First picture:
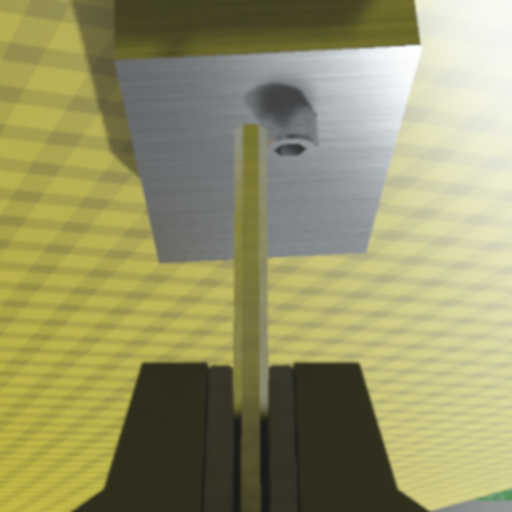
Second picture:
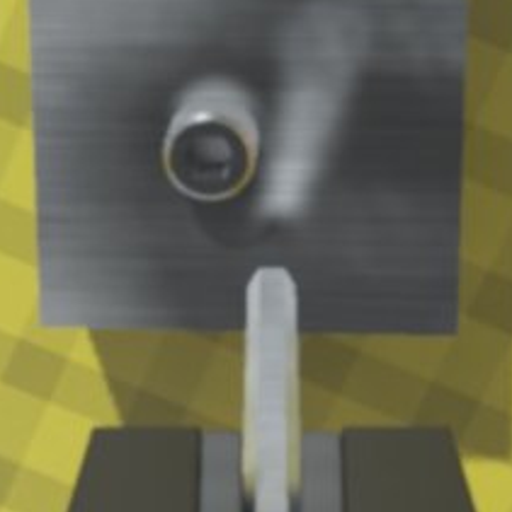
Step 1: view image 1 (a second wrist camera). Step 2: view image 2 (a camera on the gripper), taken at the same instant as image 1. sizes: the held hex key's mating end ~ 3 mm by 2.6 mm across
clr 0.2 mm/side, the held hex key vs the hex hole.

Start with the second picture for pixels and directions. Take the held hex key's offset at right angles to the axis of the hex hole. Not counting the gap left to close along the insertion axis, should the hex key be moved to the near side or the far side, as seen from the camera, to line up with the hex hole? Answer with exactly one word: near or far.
near
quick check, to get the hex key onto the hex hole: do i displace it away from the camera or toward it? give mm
toward the camera, 7 mm
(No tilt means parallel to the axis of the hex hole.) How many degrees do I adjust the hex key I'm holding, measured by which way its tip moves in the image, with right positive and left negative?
3°
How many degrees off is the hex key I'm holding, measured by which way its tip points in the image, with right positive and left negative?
-3°
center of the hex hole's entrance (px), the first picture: (290, 149)
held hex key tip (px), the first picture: (250, 128)
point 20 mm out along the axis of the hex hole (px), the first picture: (304, 343)
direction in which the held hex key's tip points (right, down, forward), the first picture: [0.00, -0.90, 0.44]
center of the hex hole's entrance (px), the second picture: (208, 158)
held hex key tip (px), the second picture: (271, 285)
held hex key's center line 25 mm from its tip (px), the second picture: (271, 476)
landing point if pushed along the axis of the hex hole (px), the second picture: (272, 277)
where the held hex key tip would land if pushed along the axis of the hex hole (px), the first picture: (250, 116)
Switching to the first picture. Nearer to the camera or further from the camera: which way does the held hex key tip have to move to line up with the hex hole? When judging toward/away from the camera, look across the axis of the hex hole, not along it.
further
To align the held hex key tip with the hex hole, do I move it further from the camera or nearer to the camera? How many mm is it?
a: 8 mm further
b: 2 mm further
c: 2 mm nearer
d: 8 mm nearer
a
